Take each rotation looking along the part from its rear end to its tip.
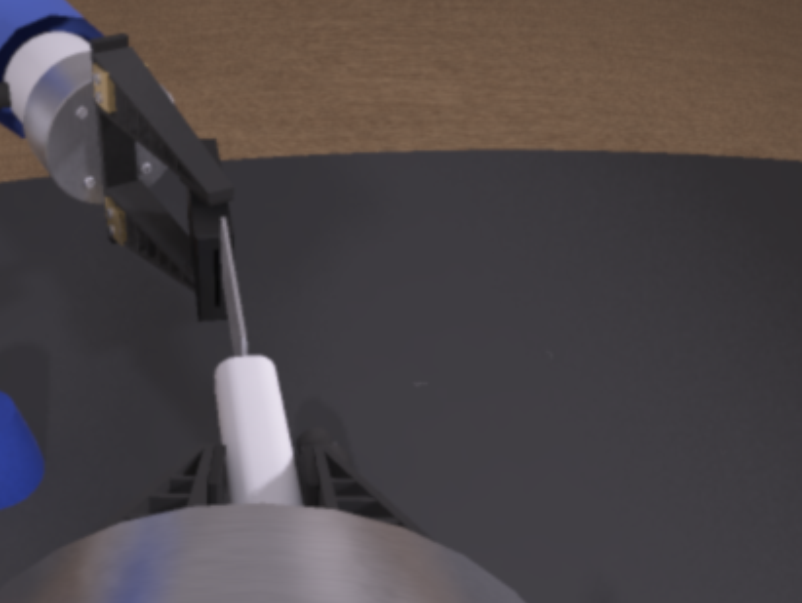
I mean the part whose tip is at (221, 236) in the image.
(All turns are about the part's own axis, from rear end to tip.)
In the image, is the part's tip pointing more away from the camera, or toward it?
away

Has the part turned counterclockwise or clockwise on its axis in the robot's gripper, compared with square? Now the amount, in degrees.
0°
